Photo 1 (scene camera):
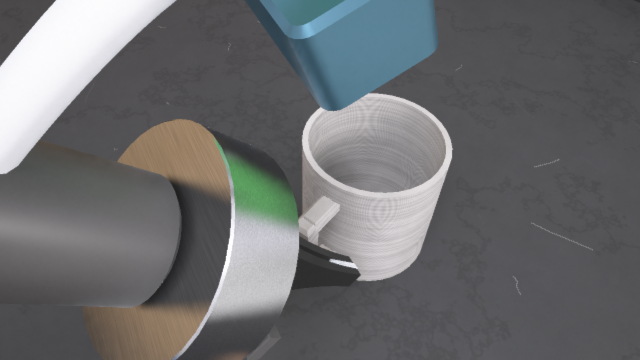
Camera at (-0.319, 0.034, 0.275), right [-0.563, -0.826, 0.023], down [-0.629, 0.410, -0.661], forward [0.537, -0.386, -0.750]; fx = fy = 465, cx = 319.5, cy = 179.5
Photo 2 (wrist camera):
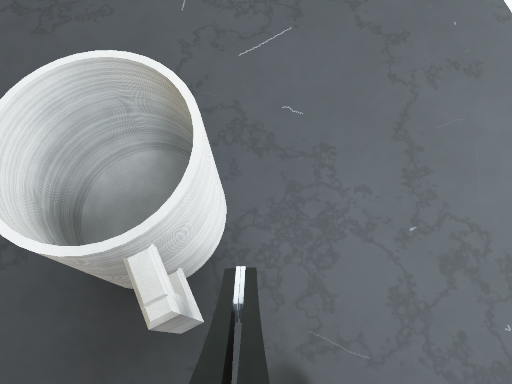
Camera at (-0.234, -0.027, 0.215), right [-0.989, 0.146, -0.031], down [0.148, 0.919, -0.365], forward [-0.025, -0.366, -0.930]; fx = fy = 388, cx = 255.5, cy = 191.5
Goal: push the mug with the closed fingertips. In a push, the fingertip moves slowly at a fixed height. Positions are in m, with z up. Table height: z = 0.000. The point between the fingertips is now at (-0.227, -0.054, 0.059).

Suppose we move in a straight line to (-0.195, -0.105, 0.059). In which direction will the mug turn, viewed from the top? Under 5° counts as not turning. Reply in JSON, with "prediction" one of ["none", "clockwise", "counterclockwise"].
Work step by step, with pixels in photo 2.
The push goes from (241, 276) to (155, 171).
In photo 2, it goes mostly up.
The center of mass is at (135, 201). Projected to the push's height, it's at (119, 183).
The push's line passes right of the center of mass.
Pushing up, right of the center of mass, turns it counterclockwise.
Answer: {"prediction": "counterclockwise"}

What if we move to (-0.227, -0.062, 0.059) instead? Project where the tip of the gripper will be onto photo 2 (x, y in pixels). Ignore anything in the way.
(238, 256)

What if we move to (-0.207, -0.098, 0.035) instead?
(192, 202)
